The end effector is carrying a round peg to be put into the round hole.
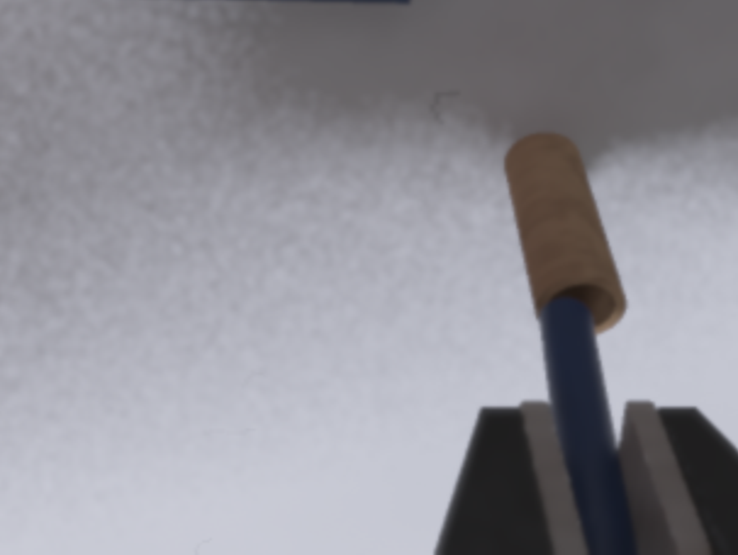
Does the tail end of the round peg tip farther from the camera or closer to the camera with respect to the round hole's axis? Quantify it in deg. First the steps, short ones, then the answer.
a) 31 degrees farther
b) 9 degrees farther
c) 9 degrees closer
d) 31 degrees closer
Tip at [565, 319]
20 mm back along its center line: [592, 487]
If it were straight, that would be at [612, 509]
The difference has a component of 21.7 px closer to the camera
At about 6.85 px/mm, that's 21.7 / 6.85 = 3.2 mm
Its tail end leans asin(3.2 / 20) = 9° that way, so its tip points farther from the camera
So: c
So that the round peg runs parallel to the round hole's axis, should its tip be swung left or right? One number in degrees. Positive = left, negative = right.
3
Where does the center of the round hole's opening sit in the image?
[580, 307]
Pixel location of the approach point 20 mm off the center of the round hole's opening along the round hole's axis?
[629, 492]
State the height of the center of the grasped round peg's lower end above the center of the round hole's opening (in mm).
1.8 mm
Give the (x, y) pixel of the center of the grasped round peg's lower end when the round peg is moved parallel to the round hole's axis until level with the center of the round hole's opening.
[562, 305]
